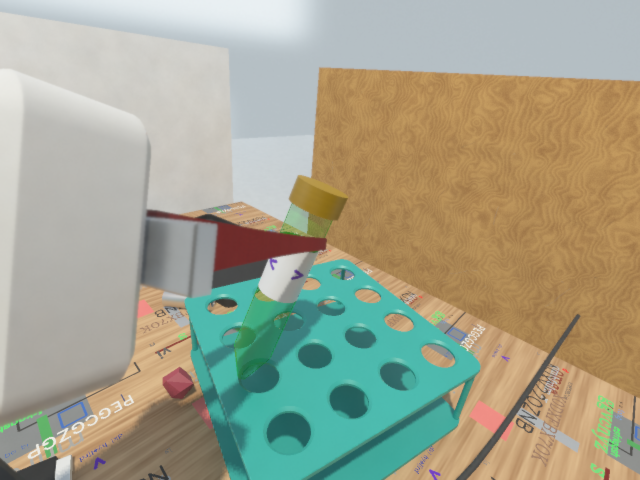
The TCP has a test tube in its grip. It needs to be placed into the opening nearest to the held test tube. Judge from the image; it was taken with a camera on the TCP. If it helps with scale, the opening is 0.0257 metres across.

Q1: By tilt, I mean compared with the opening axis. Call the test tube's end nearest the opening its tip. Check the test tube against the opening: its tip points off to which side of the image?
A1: Left

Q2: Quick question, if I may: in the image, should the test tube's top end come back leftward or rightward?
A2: It should come back 20° leftward.

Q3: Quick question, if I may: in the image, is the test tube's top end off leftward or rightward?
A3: It is off 20° rightward.

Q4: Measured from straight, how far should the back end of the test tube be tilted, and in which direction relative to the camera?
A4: 4°, toward the camera

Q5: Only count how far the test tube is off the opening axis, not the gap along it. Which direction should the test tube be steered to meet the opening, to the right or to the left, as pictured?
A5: It should be steered to the right.

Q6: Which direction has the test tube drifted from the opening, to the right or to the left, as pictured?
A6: It has drifted to the left.

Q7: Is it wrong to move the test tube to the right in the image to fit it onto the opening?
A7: No

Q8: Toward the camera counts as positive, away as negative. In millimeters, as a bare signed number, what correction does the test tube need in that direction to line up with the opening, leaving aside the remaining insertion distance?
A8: -2

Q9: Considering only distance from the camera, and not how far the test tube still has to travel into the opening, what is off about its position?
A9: It is too close to the camera
